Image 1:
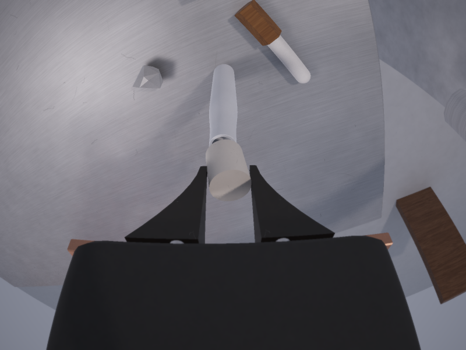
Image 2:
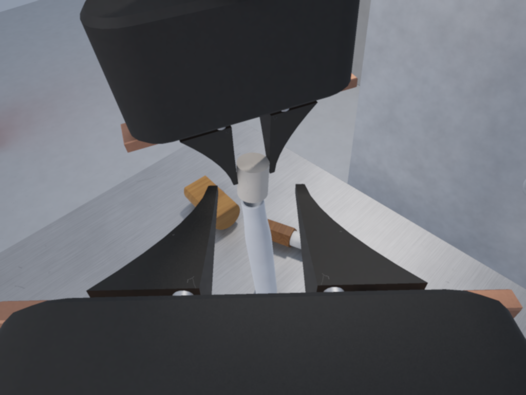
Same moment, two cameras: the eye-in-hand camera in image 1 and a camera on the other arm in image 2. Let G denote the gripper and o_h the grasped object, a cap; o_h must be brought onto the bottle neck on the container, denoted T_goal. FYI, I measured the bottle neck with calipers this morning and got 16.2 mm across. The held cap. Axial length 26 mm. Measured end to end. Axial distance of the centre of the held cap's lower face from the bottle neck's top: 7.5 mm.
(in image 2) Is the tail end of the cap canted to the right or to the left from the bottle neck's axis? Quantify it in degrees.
right, 6.8°
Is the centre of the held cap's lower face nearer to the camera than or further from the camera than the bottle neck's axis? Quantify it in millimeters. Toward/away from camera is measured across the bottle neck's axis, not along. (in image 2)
nearer, 0.3 mm
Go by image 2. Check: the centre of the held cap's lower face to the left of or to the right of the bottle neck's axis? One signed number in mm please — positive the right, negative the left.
0.7
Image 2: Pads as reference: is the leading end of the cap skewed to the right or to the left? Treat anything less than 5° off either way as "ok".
left
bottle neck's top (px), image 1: [222, 146]
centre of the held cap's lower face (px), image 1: [224, 154]
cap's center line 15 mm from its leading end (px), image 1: [227, 172]
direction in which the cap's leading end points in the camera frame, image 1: [-0.15, -0.65, 0.75]
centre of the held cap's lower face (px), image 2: [252, 192]
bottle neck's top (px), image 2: [252, 199]
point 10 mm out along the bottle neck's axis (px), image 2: [251, 189]
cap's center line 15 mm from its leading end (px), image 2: [252, 175]
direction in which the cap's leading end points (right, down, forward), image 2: [-0.03, 0.72, 0.69]
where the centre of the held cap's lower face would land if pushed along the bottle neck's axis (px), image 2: [253, 200]
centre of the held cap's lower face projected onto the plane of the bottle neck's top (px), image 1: [224, 147]
